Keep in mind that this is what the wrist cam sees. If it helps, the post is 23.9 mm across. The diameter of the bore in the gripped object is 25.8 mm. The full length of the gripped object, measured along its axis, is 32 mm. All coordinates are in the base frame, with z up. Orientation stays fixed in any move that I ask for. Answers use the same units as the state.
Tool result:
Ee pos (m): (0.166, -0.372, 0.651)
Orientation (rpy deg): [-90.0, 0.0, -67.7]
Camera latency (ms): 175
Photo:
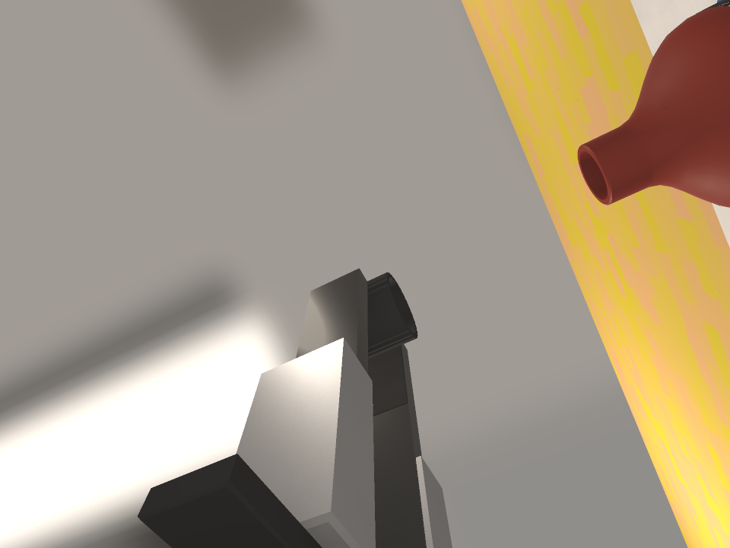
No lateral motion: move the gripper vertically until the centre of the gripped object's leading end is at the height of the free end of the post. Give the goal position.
(0.166, -0.372, 0.565)
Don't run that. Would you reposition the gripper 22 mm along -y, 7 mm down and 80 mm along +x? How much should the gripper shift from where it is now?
(0.080, -0.022, -0.007)
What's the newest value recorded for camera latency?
175 ms
